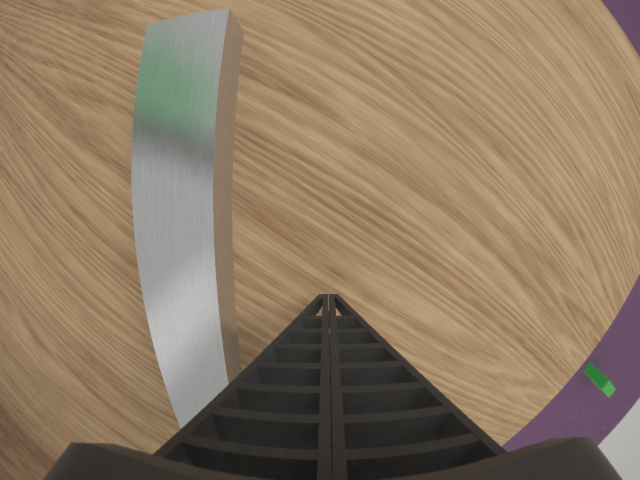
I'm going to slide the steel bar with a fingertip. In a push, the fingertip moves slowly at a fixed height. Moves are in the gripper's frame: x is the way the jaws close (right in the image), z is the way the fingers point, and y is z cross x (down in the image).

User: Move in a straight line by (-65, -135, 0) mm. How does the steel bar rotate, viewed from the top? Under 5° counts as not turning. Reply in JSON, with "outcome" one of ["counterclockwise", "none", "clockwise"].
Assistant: {"outcome": "counterclockwise"}

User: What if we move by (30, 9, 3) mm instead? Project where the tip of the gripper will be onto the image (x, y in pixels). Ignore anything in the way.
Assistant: (393, 311)

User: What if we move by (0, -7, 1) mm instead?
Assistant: (328, 283)

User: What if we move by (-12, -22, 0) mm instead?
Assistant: (300, 250)

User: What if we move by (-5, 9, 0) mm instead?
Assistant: (317, 316)
